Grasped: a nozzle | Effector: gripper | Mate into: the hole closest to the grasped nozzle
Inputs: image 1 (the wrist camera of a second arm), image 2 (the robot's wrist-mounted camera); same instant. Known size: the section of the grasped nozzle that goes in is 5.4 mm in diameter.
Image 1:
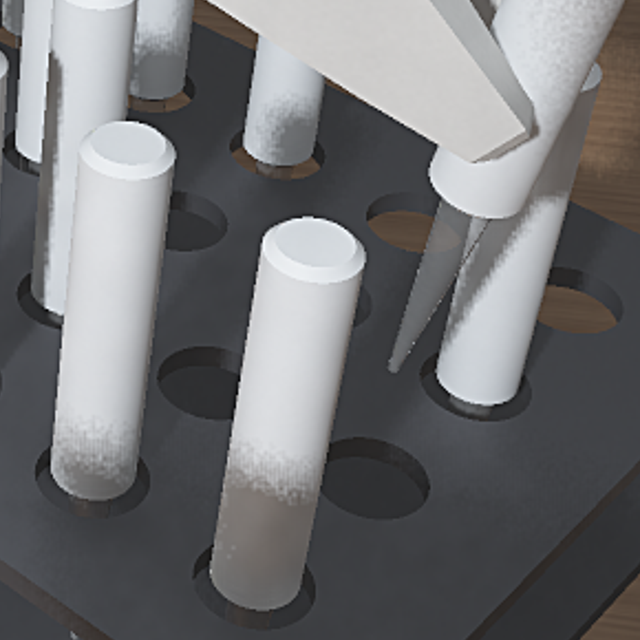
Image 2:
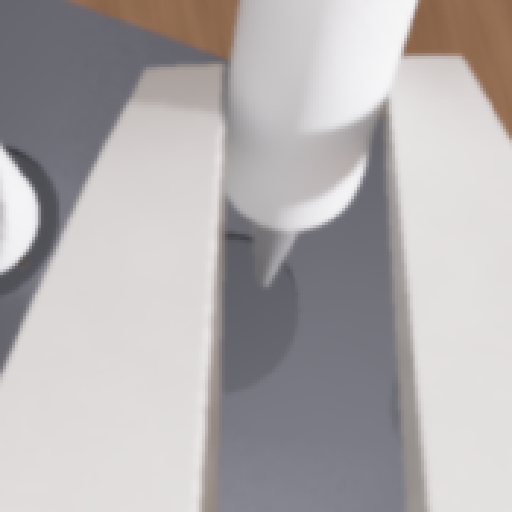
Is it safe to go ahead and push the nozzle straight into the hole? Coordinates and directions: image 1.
Not yet. Tilt the nozzle's back end 8° left and 6° to the far side, pivoting on its leading end. Shift the nozzle 4 mm to the far side. Then guide it straight in.
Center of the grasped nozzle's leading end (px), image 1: (392, 368)
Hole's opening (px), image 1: (371, 477)
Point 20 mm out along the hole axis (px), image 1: (400, 341)
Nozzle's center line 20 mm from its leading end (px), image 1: (453, 236)
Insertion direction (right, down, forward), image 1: [-0.01, 0.81, 0.59]
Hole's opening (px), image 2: (222, 312)
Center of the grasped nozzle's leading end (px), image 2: (262, 280)
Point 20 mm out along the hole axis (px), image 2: (211, 281)
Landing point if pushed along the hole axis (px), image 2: (268, 309)
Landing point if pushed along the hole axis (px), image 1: (363, 500)
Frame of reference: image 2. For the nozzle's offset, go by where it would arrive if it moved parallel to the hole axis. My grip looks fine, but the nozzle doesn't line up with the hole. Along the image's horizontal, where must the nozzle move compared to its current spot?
To the left of it.
